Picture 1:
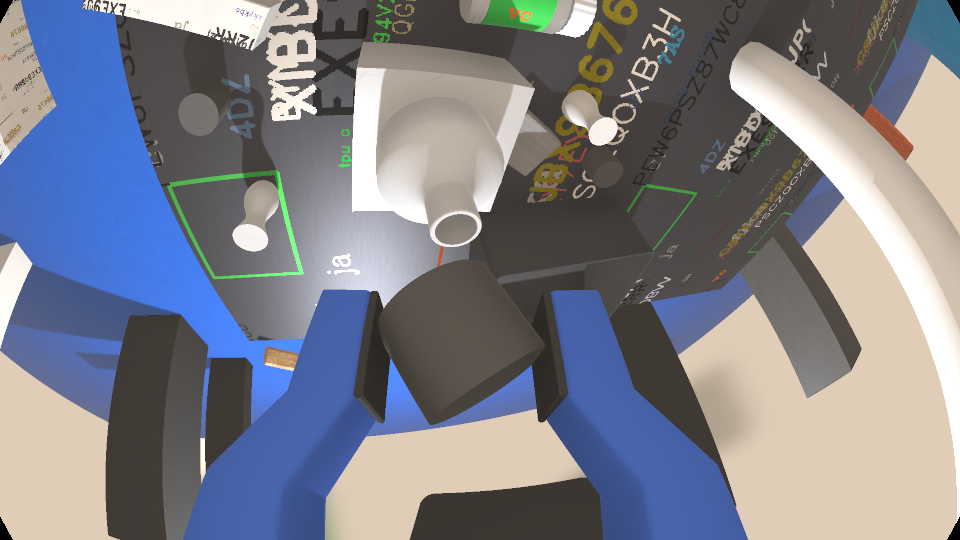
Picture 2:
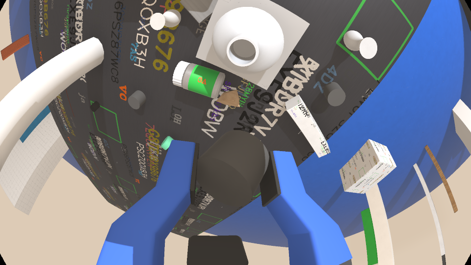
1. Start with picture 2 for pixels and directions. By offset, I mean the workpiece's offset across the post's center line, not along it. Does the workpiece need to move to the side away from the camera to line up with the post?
No
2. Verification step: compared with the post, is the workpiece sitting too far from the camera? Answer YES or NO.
YES
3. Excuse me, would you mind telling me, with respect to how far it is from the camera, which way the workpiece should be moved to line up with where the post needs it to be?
Nearer the camera
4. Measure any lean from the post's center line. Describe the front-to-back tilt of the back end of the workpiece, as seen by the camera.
Leaning toward the camera
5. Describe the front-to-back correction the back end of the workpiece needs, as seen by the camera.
Leaning away from the camera
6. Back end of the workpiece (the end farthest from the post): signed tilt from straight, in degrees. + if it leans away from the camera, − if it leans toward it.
-6°
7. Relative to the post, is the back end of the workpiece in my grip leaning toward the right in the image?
No
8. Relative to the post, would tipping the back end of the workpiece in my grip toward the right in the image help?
Yes
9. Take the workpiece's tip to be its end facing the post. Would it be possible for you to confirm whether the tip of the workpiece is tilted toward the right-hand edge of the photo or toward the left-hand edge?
It is tilted toward the right-hand edge.
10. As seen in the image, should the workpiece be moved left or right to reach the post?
Left
